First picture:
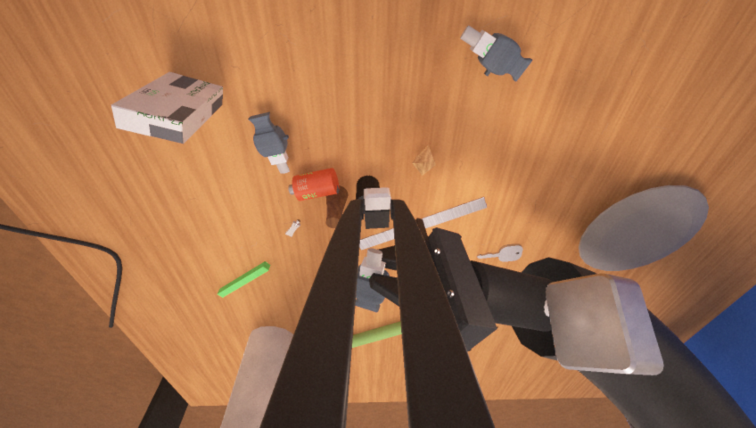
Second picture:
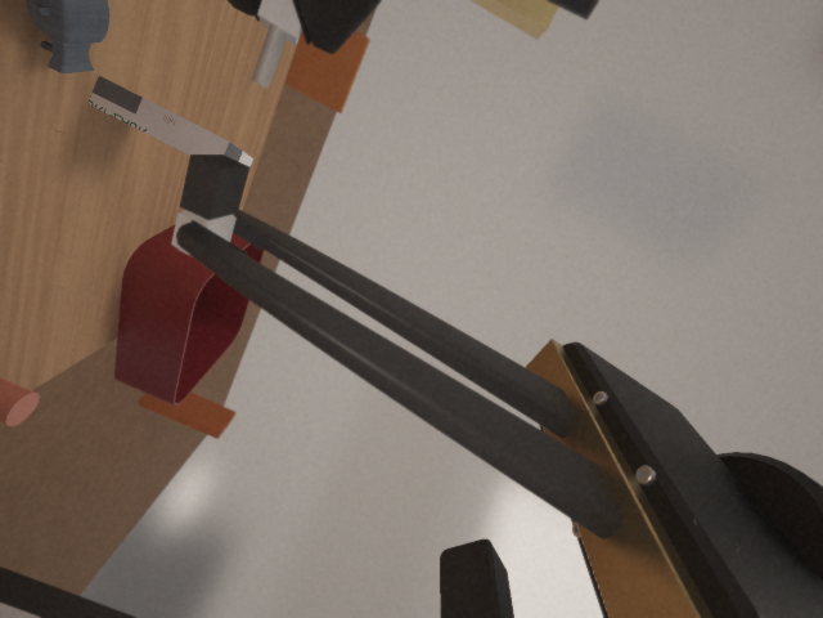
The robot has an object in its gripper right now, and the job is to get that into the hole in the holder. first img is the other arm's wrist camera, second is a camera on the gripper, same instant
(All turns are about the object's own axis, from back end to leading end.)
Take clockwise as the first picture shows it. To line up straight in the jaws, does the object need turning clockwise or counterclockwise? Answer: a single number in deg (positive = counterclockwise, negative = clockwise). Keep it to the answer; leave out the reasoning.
22

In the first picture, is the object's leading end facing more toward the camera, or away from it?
Toward

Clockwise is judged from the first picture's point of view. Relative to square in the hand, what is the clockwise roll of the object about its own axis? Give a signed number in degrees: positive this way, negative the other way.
22
